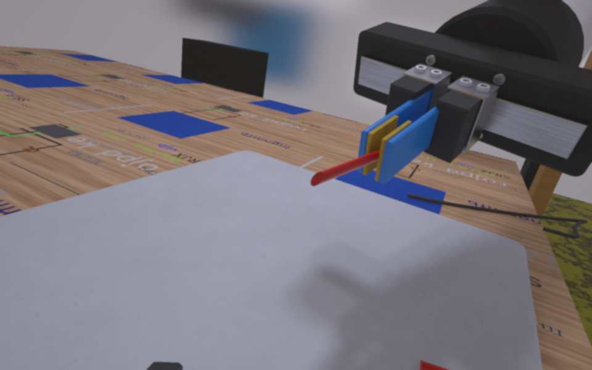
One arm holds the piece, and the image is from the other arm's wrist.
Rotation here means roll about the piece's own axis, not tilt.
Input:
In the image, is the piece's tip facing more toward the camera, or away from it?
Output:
Toward

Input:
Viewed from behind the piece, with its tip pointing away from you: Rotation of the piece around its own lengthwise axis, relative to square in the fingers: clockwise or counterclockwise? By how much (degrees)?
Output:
Counterclockwise, 28 degrees

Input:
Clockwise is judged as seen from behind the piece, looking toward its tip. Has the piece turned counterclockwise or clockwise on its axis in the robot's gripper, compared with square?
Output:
Counterclockwise
